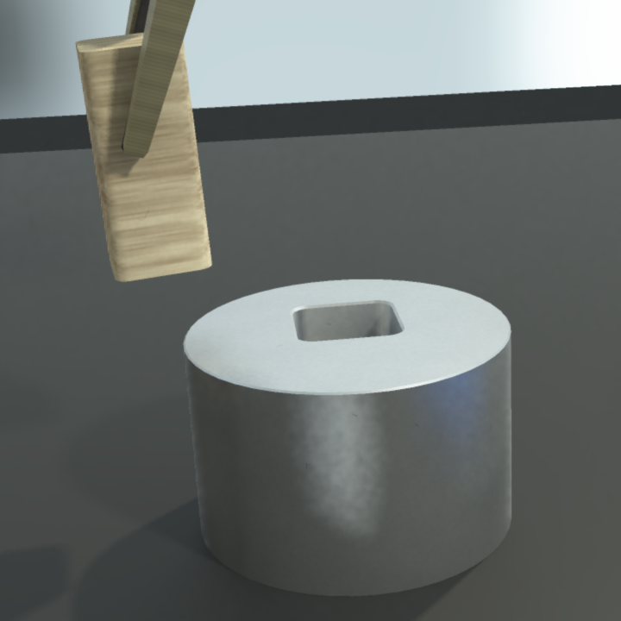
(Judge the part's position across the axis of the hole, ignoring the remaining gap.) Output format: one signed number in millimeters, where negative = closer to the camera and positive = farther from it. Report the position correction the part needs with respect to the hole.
-10.8

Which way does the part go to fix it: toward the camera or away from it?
Toward the camera, 10.8 mm.

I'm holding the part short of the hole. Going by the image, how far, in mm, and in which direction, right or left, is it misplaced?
36.1 mm, left

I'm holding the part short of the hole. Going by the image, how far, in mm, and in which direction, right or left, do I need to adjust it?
36.1 mm, right

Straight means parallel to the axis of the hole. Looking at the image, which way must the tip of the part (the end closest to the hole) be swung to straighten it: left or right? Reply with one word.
left

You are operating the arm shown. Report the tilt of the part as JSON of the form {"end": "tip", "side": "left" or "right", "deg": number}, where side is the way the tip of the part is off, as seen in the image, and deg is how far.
{"end": "tip", "side": "right", "deg": 2}

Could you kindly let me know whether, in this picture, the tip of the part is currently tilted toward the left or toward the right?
The tip is tilted toward the right.
